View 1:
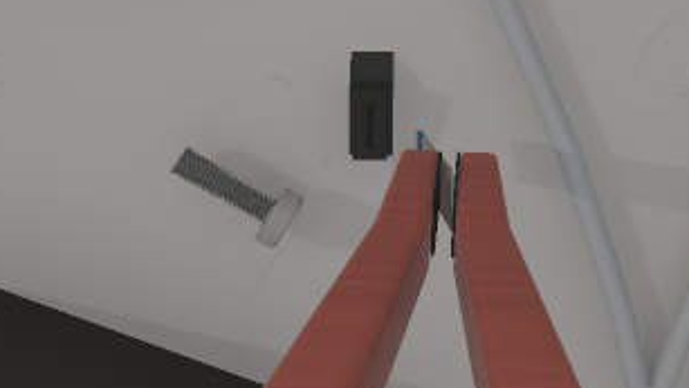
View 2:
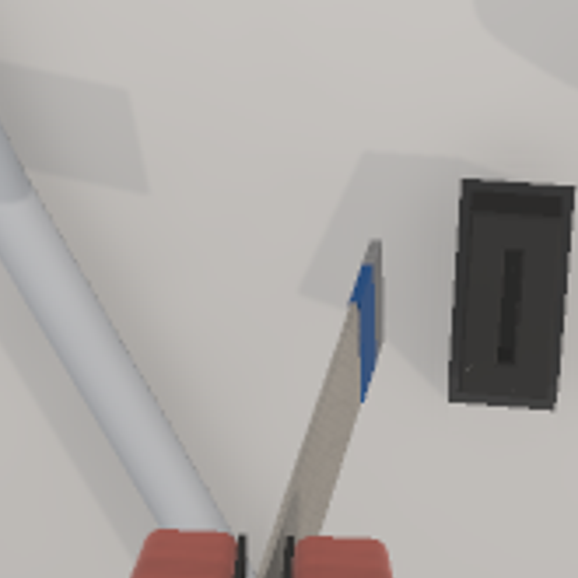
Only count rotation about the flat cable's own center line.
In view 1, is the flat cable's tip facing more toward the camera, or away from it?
away
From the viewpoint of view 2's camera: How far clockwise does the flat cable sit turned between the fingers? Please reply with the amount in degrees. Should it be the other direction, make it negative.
-4
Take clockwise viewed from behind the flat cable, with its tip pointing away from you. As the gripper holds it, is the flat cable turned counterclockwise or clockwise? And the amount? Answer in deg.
counterclockwise, 4°
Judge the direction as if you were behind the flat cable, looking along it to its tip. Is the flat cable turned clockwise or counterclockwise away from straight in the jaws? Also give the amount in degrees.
counterclockwise, 4°
